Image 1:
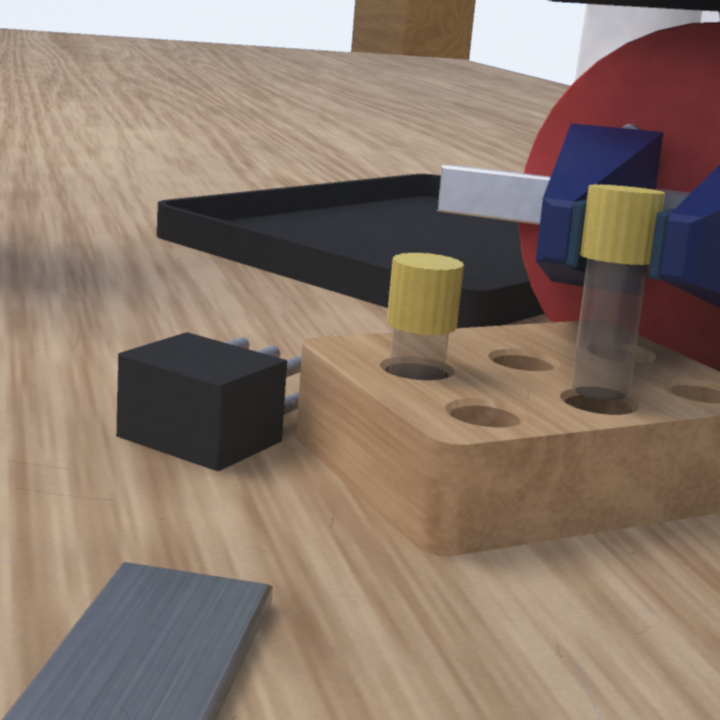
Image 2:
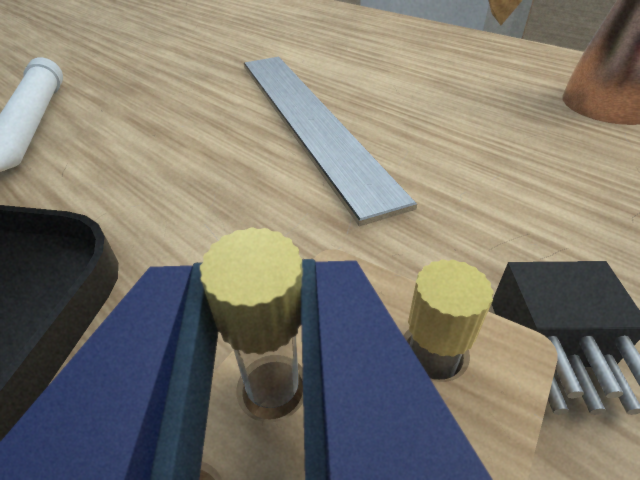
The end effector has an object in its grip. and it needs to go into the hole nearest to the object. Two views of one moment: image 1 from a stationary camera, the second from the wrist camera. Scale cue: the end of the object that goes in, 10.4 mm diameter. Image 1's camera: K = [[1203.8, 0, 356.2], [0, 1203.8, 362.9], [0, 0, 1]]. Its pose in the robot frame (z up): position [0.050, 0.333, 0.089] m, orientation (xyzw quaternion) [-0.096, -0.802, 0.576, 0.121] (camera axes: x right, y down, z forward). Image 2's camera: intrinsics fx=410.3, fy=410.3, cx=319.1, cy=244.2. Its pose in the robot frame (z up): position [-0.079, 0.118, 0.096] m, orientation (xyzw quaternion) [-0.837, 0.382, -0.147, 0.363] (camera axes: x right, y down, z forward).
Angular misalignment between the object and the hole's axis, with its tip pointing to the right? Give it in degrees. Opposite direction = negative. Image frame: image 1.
1

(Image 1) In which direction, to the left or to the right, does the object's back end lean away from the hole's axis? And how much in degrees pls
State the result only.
left, 1°

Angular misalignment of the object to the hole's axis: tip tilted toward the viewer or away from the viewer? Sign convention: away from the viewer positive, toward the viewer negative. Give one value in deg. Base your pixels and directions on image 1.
-5

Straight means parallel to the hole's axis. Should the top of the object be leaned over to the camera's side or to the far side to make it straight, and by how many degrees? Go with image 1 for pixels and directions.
To the camera's side, 5 degrees.
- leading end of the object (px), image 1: (599, 393)
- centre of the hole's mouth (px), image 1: (599, 401)
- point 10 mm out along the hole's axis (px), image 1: (607, 348)
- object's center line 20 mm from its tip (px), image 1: (614, 283)
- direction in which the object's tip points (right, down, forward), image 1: [-0.08, 0.97, 0.23]
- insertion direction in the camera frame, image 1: [-0.08, 0.95, 0.31]
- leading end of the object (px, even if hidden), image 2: (272, 383)
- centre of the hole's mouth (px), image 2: (272, 386)
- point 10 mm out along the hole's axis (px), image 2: (266, 359)
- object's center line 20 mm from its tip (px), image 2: (262, 330)
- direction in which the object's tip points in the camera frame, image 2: [-0.01, 0.67, 0.74]
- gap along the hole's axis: 1 mm
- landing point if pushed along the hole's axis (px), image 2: (273, 386)
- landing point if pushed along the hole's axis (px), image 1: (598, 400)

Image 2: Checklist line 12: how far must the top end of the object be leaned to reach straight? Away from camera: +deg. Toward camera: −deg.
5°
